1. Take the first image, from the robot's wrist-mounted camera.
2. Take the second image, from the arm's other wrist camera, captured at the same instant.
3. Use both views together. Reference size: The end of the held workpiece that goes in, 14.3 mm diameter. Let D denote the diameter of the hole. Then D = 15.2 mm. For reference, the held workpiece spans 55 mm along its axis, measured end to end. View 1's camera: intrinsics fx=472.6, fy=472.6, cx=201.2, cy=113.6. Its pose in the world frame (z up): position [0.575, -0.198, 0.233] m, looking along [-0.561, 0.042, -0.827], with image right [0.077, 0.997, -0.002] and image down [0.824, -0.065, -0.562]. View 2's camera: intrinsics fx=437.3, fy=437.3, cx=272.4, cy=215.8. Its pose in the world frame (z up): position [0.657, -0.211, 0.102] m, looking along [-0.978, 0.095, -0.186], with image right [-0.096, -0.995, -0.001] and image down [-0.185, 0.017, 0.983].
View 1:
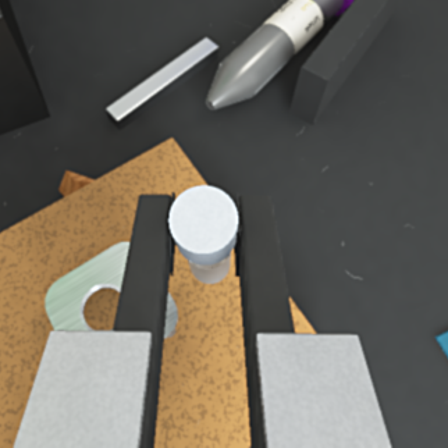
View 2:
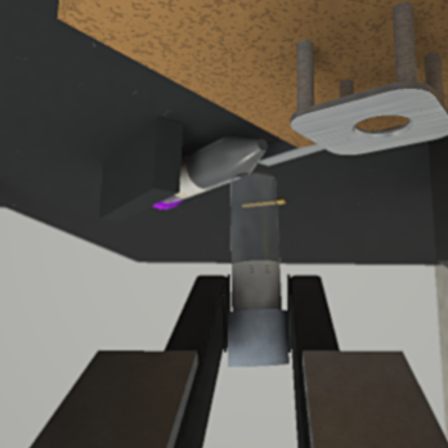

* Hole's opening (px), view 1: [103, 308]
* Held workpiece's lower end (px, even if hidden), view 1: [210, 263]
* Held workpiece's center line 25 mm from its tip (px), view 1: [207, 246]
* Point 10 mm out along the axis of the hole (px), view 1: [98, 301]
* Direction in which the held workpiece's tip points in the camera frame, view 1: [0.05, 0.48, 0.88]
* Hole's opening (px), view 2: [382, 127]
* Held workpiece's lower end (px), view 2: [253, 179]
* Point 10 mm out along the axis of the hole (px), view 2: [384, 160]
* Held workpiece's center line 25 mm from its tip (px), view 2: [255, 258]
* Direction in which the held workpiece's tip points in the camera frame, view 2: [-0.04, -0.96, 0.28]
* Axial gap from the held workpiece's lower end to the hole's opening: 12.0 mm
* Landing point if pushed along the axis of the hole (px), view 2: [253, 143]
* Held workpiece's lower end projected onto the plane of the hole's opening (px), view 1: [209, 272]
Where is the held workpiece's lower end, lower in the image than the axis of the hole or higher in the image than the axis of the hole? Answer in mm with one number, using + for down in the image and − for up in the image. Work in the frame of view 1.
-12.5
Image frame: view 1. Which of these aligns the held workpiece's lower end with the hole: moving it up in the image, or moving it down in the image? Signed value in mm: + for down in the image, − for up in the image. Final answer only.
12.5
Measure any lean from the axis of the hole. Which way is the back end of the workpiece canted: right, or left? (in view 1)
It's canted left.
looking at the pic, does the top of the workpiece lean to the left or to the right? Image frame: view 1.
left
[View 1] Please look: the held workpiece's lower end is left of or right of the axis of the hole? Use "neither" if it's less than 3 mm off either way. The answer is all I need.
Right
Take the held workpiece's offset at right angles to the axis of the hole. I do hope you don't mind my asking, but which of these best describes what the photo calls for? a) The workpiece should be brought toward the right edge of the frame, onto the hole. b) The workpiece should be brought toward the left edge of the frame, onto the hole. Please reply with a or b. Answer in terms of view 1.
b
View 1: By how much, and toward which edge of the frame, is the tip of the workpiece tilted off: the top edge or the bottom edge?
6° toward the top edge
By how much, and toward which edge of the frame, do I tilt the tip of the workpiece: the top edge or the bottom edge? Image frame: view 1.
6° toward the bottom edge
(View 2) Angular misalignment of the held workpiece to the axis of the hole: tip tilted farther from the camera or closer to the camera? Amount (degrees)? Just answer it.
5° farther
